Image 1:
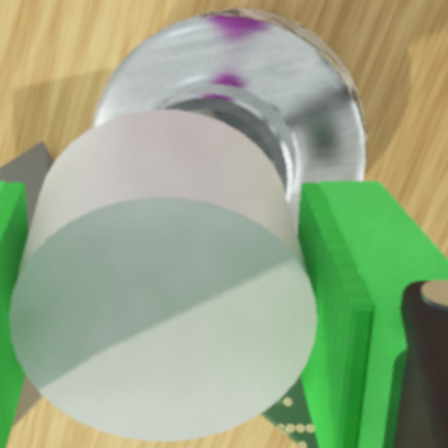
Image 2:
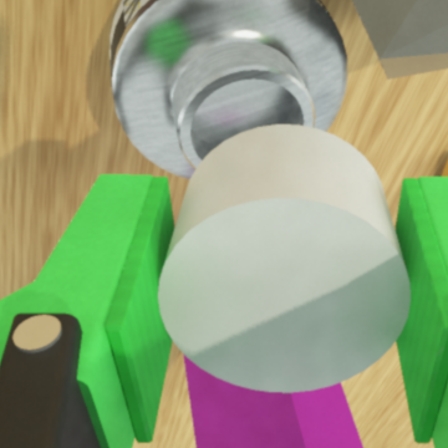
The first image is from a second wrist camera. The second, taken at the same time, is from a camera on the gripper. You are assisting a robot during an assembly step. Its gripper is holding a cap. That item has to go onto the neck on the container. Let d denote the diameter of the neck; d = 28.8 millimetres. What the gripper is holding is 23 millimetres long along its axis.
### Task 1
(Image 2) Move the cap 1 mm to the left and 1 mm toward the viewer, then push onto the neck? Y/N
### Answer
No. Swing the cap's rear end 10° to the right and 15° away from the viewer, pivoting on its leading end. Then make that move, and push it straight on.
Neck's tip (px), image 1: (207, 177)
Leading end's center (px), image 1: (162, 224)
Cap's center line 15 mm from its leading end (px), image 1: (162, 287)
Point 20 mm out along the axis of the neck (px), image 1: (182, 213)
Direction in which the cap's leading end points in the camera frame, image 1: [0.00, -0.48, 0.88]
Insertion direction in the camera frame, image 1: [0.24, -0.27, 0.93]
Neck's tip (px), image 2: (248, 130)
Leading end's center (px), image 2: (285, 217)
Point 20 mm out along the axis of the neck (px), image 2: (269, 194)
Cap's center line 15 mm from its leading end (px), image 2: (284, 270)
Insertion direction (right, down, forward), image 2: [-0.25, -0.68, 0.69]
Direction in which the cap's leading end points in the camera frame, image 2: [-0.01, -0.54, 0.84]
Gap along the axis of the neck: 26 mm
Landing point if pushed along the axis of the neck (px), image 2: (255, 131)
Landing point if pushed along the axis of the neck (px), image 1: (199, 174)
